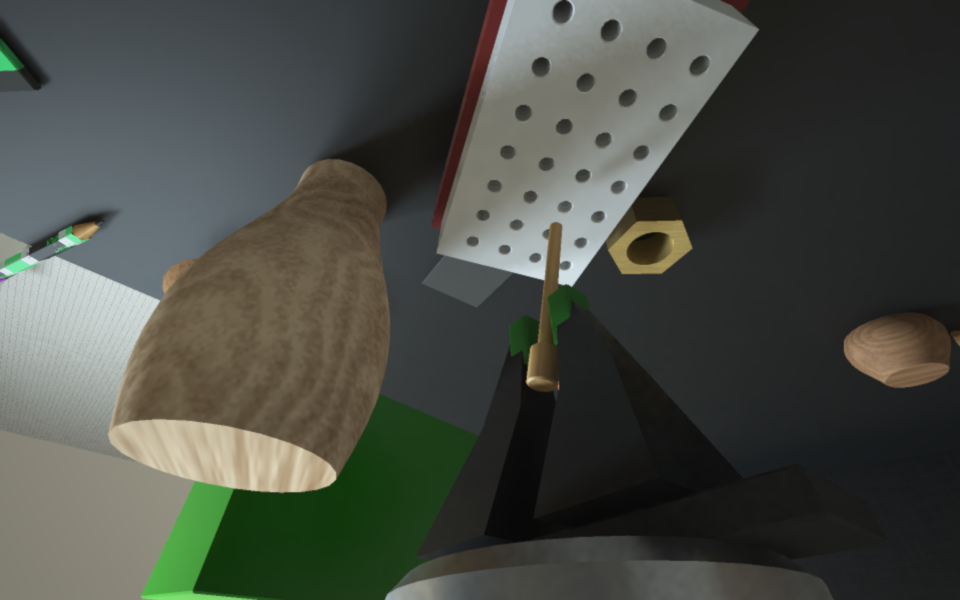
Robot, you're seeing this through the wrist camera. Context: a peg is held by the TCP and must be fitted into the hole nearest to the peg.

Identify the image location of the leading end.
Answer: x=556, y=226
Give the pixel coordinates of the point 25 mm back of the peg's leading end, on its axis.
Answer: x=551, y=284
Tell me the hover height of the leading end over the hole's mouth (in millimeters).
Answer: 11.0
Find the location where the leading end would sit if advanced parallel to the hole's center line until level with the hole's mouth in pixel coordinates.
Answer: x=553, y=205
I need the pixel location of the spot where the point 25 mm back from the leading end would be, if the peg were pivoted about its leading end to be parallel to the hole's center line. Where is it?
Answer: x=562, y=282
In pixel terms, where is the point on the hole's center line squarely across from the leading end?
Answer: x=568, y=228
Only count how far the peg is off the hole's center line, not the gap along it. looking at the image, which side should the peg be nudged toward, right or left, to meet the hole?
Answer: right
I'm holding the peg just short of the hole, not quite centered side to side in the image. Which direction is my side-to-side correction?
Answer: Rightward.
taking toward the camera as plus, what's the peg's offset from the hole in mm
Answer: +1.6 mm
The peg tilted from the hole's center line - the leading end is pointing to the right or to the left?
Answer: right
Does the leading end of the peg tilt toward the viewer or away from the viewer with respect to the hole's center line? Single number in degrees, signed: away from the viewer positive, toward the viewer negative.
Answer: -1
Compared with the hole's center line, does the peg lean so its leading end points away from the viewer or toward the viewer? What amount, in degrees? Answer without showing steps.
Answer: 1 degree toward
